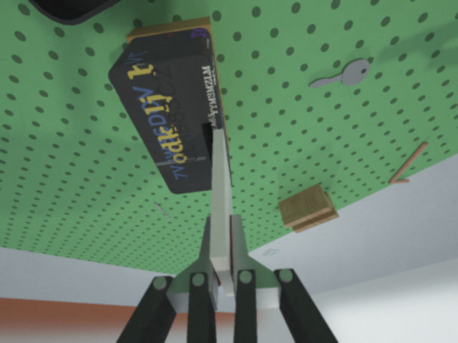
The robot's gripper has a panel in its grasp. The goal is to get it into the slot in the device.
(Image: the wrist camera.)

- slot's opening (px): [214, 158]
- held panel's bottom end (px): [223, 164]
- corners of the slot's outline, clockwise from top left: [200, 123], [210, 122], [224, 184], [216, 185]
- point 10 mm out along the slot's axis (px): [214, 169]
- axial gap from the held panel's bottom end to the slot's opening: 6 mm

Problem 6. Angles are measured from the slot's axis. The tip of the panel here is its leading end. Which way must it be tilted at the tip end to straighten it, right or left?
left

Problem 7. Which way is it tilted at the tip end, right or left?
right
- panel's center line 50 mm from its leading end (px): [225, 233]
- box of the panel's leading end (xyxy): [213, 128, 231, 190]

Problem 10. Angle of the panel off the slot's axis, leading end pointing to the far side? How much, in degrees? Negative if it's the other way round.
0
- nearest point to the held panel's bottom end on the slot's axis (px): [214, 164]
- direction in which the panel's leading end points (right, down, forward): [-0.03, -0.75, 0.67]
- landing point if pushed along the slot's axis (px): [223, 158]
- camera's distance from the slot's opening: 14.8 cm
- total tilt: 2°
